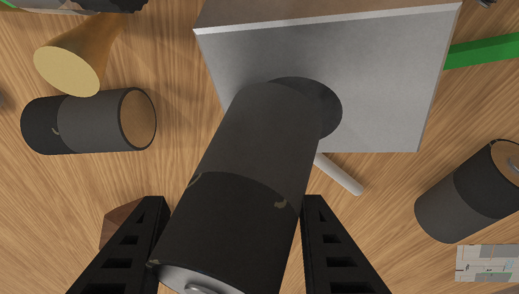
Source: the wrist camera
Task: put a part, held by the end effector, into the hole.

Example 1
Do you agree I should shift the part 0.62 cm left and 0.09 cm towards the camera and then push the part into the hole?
No. That move goes the wrong way. Swing the part's rear end 10° right, pivoting on its tip. Shift the part 0.62 cm right and 0.09 cm towards the camera. Then slide it straight in.
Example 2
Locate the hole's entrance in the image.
(293, 113)
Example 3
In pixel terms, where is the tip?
(275, 119)
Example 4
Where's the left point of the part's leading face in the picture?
(231, 108)
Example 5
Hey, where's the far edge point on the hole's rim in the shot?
(289, 143)
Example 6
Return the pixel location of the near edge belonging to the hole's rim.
(299, 76)
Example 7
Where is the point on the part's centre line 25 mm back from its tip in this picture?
(253, 175)
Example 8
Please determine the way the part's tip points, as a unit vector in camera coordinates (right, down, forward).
[0.31, -0.74, 0.60]
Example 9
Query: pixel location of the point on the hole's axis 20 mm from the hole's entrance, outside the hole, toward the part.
(289, 159)
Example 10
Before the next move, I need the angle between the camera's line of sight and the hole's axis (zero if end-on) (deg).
46
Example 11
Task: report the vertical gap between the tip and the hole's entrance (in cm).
0.27
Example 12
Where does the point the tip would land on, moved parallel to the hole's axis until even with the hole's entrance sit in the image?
(276, 113)
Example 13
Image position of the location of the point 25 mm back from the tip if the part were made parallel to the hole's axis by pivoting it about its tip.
(267, 178)
